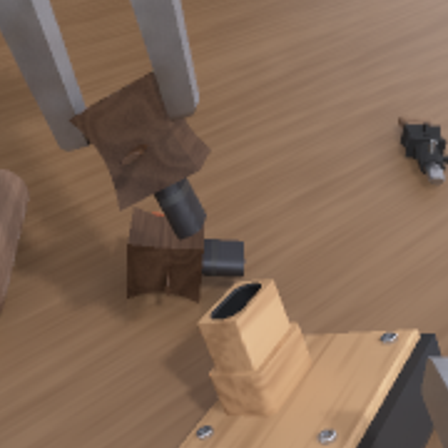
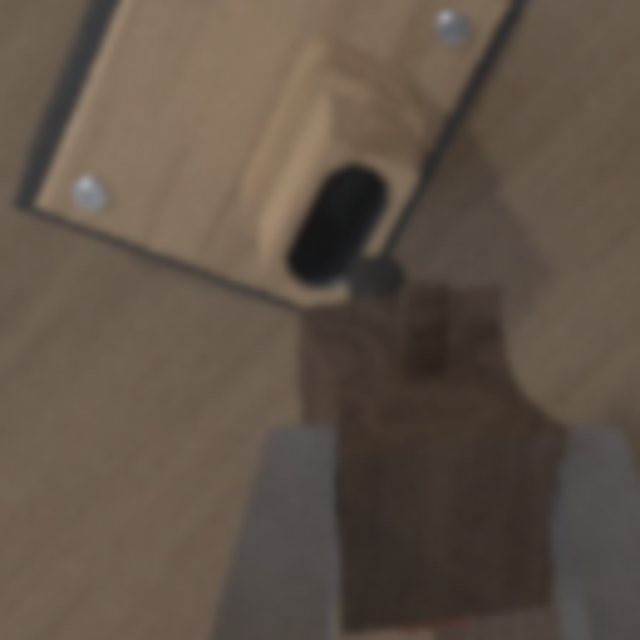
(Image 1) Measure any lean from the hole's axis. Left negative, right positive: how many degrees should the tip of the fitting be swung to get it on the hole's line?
-7°

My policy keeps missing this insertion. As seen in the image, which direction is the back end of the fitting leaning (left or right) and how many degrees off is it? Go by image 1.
Left, 7 degrees

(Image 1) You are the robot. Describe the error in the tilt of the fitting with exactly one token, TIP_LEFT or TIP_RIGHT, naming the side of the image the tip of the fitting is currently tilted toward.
TIP_RIGHT

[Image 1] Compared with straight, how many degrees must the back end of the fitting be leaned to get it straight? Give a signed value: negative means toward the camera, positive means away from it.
-5°

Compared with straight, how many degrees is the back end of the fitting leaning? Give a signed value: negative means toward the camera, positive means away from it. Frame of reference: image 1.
+5°

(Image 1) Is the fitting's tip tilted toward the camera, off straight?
Yes.

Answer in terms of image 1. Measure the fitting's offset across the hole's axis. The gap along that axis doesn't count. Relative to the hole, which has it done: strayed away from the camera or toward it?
toward

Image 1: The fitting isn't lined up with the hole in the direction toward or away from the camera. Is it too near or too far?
Too near

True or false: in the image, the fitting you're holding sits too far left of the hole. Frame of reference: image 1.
True

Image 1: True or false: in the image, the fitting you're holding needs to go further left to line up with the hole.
False
